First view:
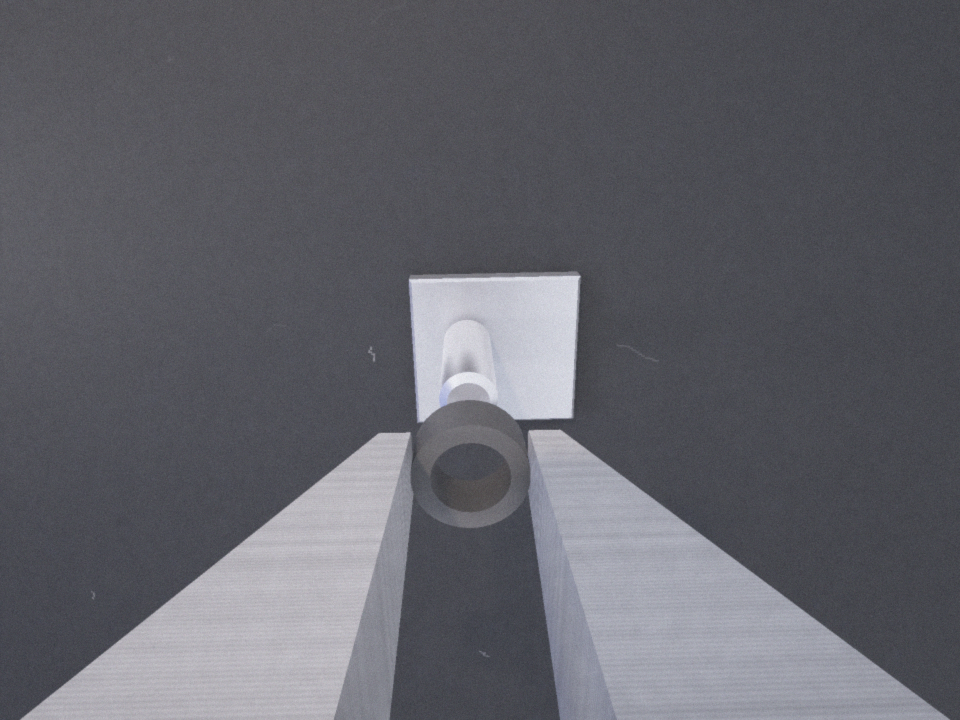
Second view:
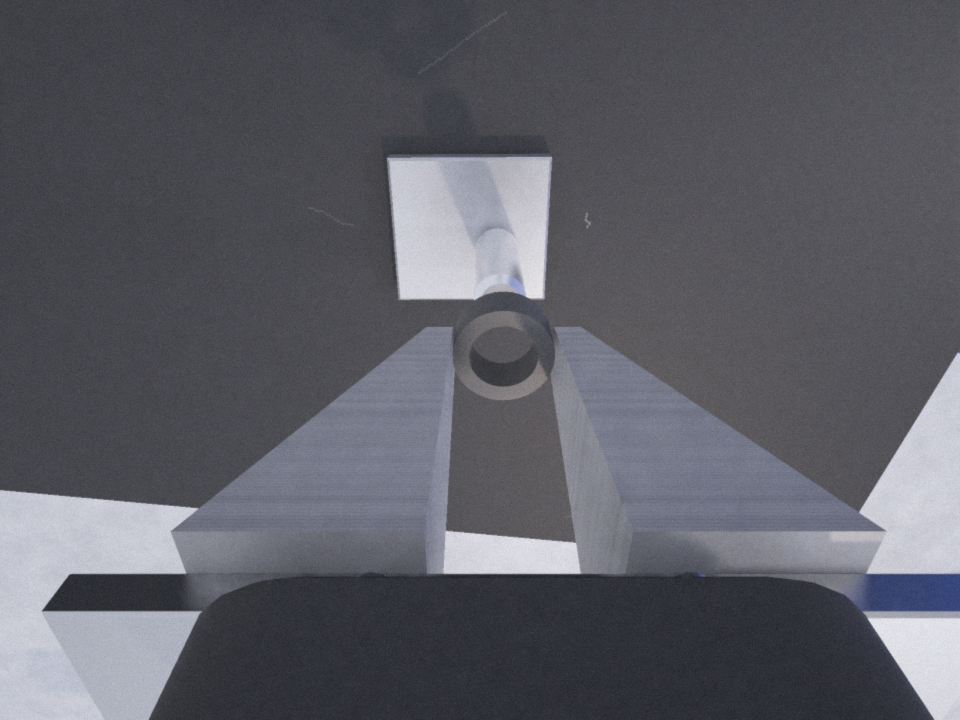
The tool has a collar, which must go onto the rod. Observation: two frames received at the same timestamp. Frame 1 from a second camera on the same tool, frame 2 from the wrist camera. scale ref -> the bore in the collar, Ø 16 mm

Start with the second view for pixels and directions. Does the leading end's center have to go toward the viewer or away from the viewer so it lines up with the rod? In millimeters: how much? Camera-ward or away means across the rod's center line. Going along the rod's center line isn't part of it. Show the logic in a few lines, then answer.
The second view: leading end at (502, 335), rod at (500, 301)
The first view: leading end at (469, 449), rod at (468, 402)
Let g be the gap along the axis, d the offset away from the second view's camera, and s the offset to the right in the second view
s ≈ 0.0 mm
In the second view it looks 8.3 mm out along the axis: 0.41 g + 0.91 d = 8.3
In the first view it looks 9.9 mm out along the axis: 0.44 g - 0.9 d + 0.07 s = 9.9
Solving: g = 21.4 mm, d = -0.5 mm
=> 0.5 mm away

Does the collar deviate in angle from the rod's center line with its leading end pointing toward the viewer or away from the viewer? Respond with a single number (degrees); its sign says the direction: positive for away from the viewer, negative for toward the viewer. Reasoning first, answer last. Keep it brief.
If it were straight, the collar would be seen about 27° from end-on
It's seen about 27° from end-on
Its back end leans 27 - 27 = 0°
=> 0
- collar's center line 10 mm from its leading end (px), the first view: (470, 475)
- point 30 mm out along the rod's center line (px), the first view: (470, 468)
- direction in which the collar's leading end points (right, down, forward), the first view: [-0.04, -0.37, 0.93]
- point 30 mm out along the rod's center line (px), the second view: (503, 353)
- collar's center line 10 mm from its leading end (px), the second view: (503, 354)
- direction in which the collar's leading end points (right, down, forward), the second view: [0.01, -0.50, 0.87]
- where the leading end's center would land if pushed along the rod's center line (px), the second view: (500, 299)
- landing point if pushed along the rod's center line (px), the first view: (468, 404)

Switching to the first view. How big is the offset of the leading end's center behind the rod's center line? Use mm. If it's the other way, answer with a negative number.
0.5
